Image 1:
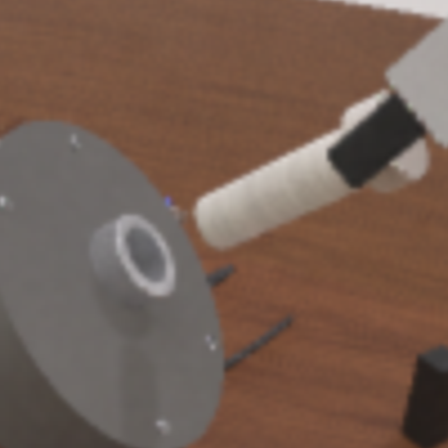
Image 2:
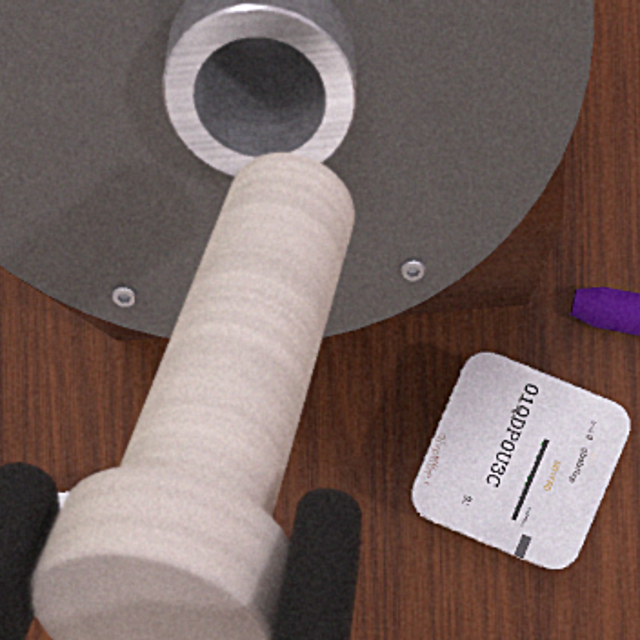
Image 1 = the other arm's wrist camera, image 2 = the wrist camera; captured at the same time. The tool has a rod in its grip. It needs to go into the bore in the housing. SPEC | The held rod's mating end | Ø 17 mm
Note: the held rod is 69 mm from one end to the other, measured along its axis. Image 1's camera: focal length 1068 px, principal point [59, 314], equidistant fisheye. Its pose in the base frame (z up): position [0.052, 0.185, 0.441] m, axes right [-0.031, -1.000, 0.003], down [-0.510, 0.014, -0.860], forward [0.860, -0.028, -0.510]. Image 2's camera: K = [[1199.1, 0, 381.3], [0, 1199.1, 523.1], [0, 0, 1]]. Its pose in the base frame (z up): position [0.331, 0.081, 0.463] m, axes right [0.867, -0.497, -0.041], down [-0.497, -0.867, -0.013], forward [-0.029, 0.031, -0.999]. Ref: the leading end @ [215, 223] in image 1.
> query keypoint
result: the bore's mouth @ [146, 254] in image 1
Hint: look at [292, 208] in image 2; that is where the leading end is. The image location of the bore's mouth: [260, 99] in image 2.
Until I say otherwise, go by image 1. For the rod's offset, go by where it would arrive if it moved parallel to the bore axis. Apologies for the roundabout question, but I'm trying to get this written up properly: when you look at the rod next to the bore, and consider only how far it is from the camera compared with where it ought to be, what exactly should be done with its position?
Move it closer to the camera

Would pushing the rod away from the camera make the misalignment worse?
Yes

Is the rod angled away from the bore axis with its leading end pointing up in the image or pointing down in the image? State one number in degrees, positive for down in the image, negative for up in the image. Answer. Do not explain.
-2

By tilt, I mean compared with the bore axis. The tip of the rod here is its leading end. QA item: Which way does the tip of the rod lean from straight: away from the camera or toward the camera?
The tip leans 11° away from the camera.
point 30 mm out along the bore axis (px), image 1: [224, 213]
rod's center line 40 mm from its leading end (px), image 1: [319, 174]
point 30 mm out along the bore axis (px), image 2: [254, 226]
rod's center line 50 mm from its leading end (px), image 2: [198, 487]
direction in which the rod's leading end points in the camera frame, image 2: [0.16, -0.77, 0.62]
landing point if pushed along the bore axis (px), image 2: [293, 111]
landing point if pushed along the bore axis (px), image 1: [155, 254]

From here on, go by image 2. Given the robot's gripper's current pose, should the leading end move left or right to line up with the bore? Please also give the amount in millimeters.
left, 4.9 mm

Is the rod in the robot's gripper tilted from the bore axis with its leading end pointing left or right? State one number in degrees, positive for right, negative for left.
11

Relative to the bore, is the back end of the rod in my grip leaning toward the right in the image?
No
